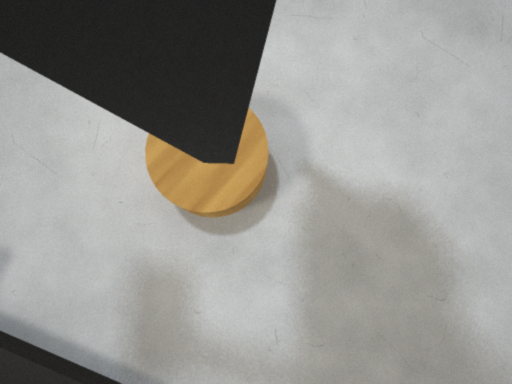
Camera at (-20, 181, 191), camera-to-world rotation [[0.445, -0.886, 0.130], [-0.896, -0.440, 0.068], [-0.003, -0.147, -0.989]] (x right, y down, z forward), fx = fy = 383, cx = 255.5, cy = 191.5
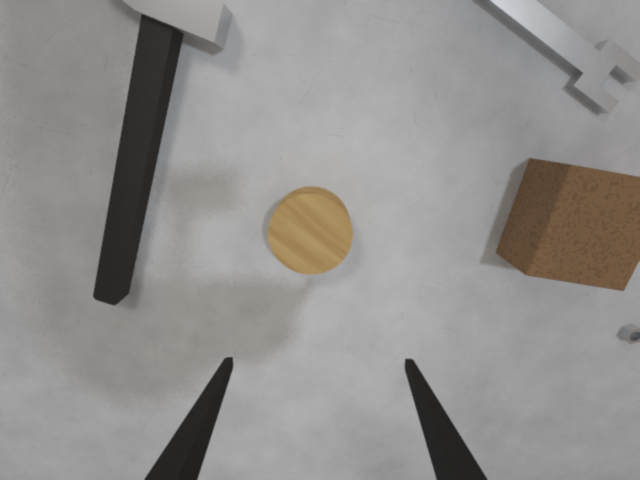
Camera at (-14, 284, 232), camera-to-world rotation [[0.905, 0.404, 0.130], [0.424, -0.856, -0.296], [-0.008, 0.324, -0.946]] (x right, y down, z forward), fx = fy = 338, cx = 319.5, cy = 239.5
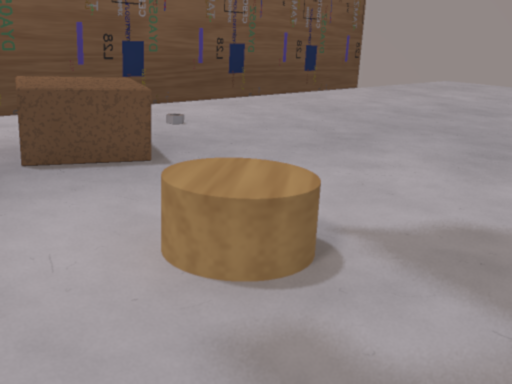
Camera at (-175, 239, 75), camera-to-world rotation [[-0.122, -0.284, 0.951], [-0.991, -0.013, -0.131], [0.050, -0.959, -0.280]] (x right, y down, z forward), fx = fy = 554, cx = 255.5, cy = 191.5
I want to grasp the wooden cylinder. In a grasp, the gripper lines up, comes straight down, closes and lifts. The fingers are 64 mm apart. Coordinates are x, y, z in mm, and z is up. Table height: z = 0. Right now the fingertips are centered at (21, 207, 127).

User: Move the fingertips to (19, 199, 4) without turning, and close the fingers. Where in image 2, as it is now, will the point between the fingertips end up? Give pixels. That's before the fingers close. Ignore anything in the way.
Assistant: (313, 257)

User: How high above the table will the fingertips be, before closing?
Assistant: 4 mm

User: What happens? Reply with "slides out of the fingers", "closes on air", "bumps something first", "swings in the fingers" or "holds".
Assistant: slides out of the fingers

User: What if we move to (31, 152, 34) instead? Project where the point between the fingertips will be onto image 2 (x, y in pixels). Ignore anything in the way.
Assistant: (299, 336)

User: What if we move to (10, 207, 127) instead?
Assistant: (291, 351)

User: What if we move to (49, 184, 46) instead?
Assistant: (344, 319)

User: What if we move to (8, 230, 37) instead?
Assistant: (318, 226)

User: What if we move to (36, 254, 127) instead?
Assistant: (418, 273)

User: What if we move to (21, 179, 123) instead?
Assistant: (289, 406)

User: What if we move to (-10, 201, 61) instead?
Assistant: (264, 270)

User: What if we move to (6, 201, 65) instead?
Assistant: (291, 285)
